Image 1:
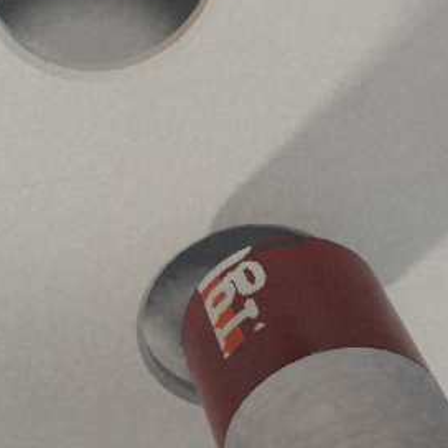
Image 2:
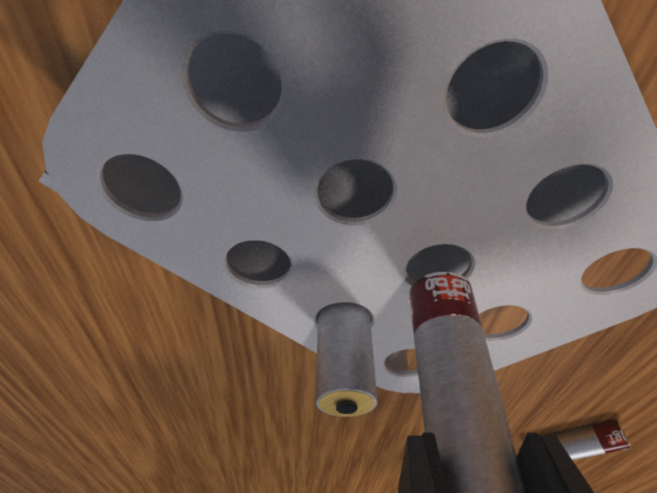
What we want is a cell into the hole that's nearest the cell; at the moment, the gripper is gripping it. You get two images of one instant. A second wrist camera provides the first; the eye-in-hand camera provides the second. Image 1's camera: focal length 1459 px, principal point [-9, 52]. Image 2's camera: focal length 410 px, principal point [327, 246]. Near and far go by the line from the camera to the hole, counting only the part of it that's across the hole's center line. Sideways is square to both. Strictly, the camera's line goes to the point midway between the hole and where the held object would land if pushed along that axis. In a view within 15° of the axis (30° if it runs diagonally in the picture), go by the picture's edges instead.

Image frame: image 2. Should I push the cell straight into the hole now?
Not yet. Swing the cell's rear end 2.5° right, pivoting on its tip. Shift the cell 1 mm right and 3 mm to the near side. Then slide it straight in.
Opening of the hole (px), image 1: [248, 320]
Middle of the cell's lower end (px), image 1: [281, 319]
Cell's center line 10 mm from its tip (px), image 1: [324, 415]
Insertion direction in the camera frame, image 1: [-0.06, -0.42, 0.91]
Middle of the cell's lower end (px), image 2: [439, 291]
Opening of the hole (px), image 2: [439, 269]
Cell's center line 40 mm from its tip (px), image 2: [475, 478]
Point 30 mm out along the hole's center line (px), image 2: [470, 389]
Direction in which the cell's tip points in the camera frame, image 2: [0.06, -0.68, 0.73]
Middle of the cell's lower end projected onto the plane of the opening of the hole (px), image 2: [436, 278]
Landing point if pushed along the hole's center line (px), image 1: [267, 285]
